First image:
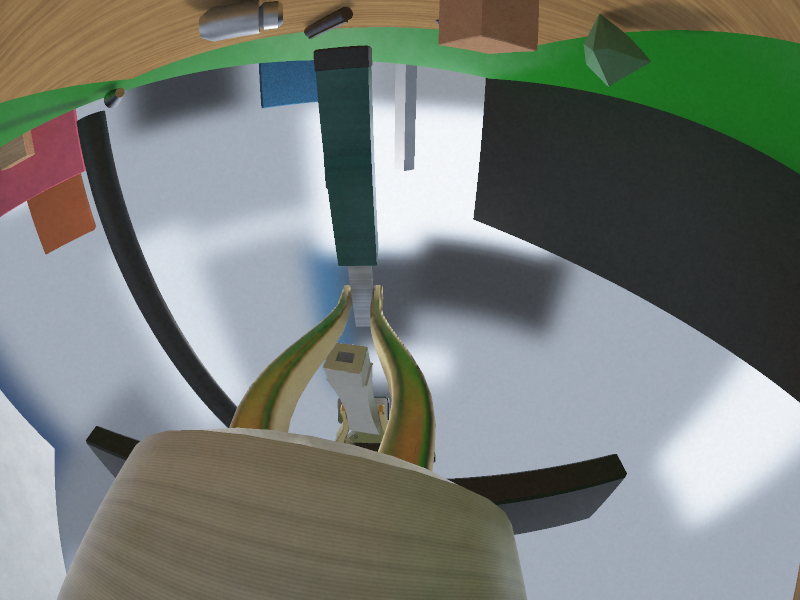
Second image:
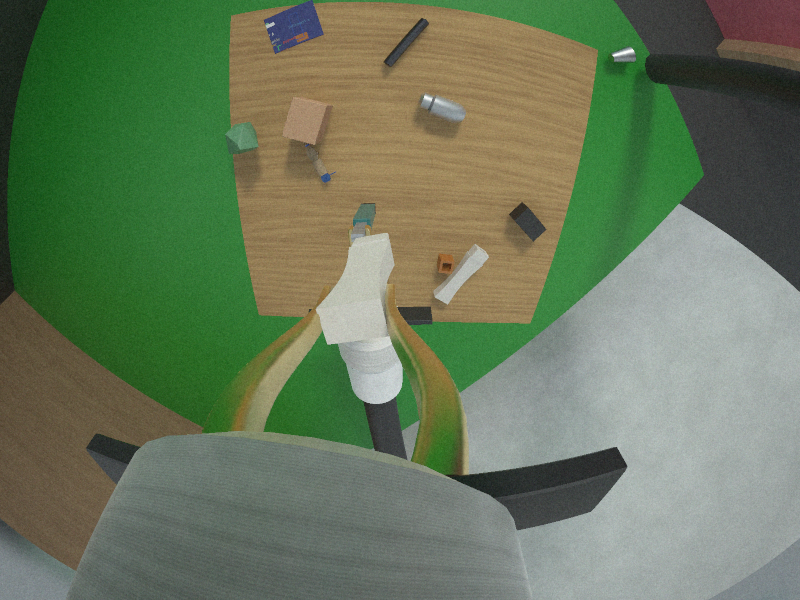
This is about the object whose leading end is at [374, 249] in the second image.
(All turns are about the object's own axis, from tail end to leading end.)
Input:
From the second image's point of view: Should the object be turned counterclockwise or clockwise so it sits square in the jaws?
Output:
clockwise
